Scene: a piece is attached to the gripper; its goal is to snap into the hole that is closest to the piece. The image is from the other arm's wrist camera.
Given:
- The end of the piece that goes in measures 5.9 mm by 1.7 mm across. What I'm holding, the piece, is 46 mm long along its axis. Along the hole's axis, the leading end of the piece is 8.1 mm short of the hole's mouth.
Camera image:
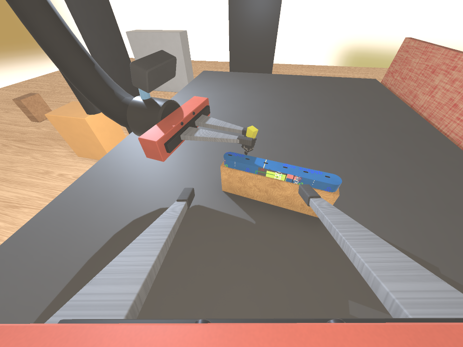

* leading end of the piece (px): [245, 154]
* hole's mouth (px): [247, 159]
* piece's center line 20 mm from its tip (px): [248, 143]
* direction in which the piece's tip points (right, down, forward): [-0.16, 0.66, 0.73]
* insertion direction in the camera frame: [0.01, 0.71, 0.70]
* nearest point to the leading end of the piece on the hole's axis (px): [247, 154]
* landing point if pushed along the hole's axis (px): [245, 158]
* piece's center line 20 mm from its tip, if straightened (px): [246, 143]

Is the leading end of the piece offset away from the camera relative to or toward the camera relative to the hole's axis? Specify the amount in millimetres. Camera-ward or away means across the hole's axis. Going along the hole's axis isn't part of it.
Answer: Can't tell exactly from this view: probably between 3.0 mm toward and 8.0 mm away. I'd look again from closer, or from another side.

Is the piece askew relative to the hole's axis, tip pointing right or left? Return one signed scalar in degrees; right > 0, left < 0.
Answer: -10

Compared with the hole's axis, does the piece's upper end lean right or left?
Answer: right
